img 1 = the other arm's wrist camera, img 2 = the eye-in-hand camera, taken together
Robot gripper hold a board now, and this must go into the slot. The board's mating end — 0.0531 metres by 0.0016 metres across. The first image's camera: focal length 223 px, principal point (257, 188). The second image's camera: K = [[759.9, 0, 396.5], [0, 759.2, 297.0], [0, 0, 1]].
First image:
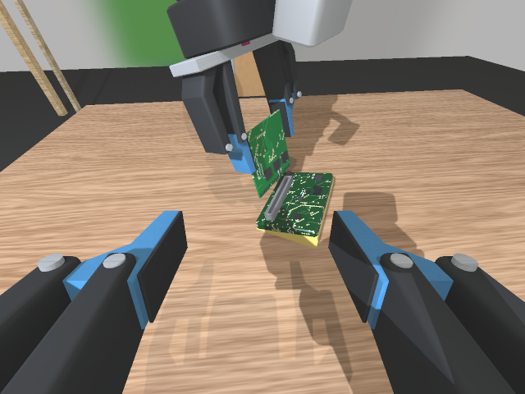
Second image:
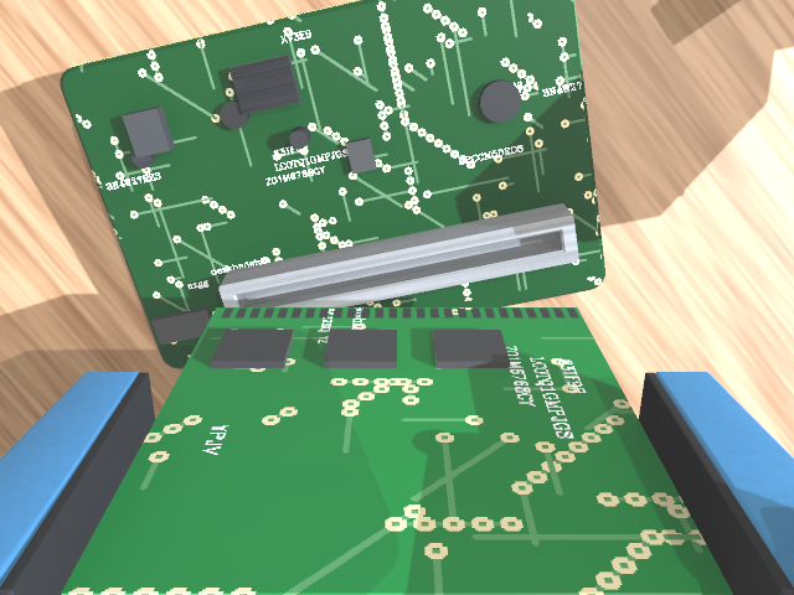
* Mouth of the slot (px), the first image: (279, 193)
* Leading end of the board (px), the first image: (276, 180)
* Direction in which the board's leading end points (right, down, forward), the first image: [0.25, 0.79, 0.57]
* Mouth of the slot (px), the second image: (397, 273)
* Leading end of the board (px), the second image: (396, 311)
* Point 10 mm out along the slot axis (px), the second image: (397, 297)
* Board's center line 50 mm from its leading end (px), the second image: (396, 544)
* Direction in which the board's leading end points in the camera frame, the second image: [0.00, -0.39, 0.92]
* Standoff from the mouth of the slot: 15.0 mm
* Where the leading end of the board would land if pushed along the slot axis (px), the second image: (396, 275)
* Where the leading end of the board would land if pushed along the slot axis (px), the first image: (279, 193)

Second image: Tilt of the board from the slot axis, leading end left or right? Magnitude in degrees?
0.0°

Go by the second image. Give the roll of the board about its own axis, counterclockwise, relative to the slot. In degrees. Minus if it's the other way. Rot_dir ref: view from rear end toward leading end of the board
-12.0

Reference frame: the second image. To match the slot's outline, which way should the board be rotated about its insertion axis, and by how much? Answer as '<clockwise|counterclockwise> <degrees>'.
counterclockwise 12.0
